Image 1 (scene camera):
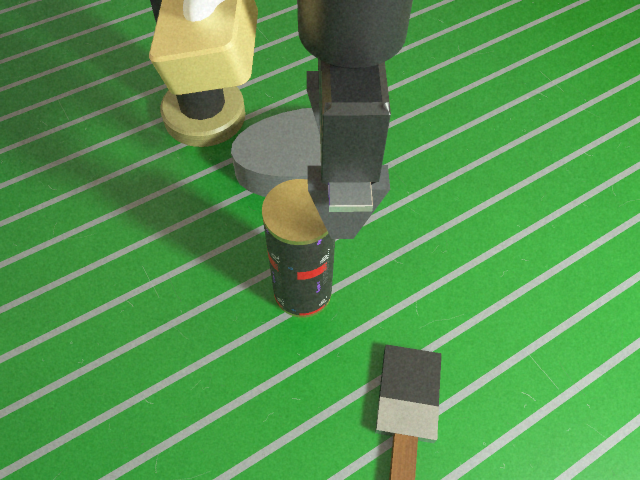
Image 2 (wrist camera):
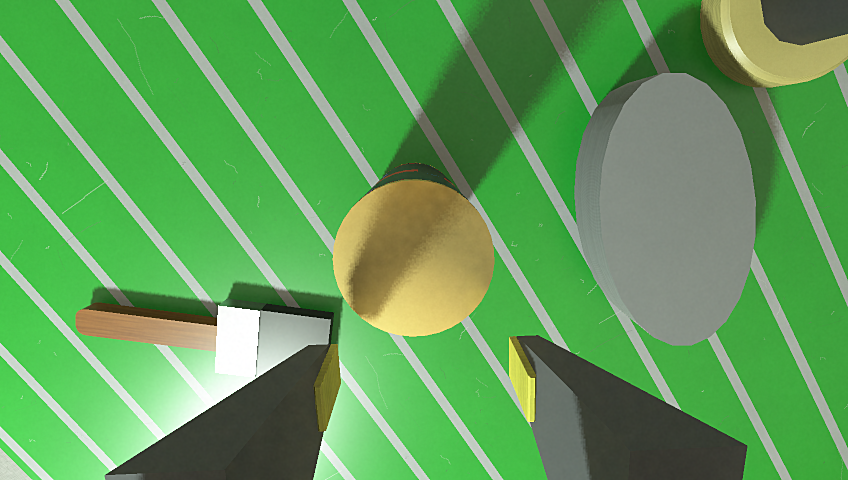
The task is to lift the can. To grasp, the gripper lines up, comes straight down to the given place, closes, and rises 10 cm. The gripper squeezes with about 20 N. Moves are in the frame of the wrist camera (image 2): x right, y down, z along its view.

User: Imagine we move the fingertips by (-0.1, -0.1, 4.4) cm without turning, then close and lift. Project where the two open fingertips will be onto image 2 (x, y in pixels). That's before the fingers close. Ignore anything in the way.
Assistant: (357, 331) and (484, 325)

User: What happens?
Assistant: It slips out as the fingers close.
